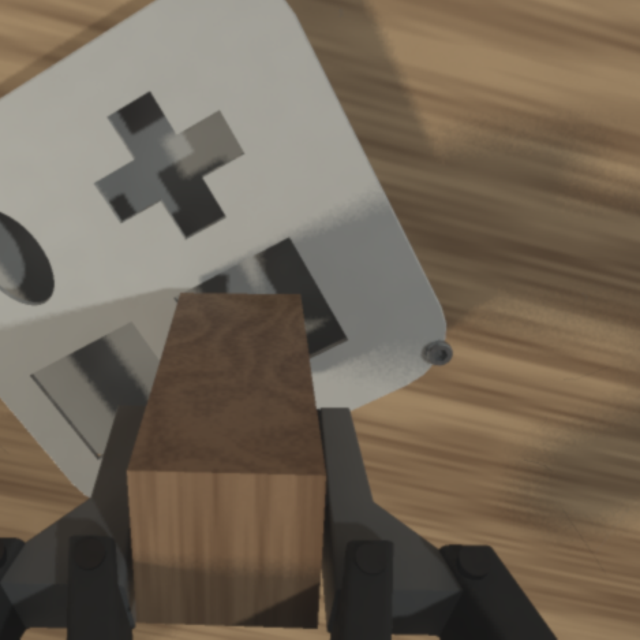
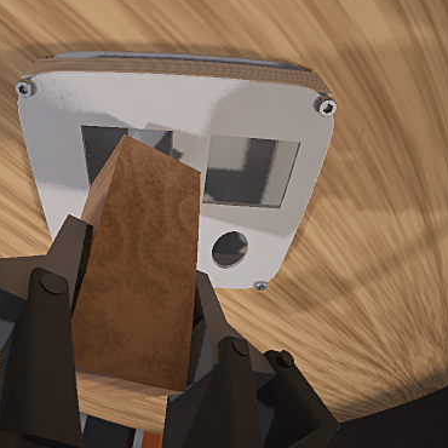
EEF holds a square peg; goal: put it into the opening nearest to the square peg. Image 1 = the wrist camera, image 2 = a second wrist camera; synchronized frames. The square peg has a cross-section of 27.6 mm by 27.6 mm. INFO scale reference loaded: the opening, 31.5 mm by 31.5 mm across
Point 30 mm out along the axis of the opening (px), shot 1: [269, 387]
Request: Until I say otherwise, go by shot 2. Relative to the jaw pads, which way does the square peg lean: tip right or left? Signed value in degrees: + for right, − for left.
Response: -1
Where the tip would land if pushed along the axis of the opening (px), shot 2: [146, 165]
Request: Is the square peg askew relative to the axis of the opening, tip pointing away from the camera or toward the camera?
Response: Toward
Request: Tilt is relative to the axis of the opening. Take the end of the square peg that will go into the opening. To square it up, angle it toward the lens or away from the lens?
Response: Away from the lens
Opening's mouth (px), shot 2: [127, 165]
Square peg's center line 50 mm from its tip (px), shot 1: [231, 478]
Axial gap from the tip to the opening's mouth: 7.3 mm
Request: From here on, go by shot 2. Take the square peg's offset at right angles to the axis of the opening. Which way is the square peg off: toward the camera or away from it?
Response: Toward the camera, 2.0 mm.
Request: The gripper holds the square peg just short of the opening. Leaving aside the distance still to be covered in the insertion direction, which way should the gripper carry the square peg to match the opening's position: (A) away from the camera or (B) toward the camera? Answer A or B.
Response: A
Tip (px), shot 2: [143, 178]
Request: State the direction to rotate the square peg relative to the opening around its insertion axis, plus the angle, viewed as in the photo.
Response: counterclockwise, 29°
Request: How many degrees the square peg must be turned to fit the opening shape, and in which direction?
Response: 29° counterclockwise
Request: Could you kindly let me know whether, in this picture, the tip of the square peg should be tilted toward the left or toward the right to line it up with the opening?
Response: The tip should be tilted toward the right.
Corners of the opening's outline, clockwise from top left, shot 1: [173, 297], [289, 236], [348, 340], [237, 393]
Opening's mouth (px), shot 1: [262, 319]
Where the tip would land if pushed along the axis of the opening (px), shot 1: [239, 333]
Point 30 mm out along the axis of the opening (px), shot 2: [109, 227]
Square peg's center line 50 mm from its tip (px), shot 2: [114, 319]
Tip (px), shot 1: [240, 347]
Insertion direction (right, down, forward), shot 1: [0.00, -0.41, 0.91]
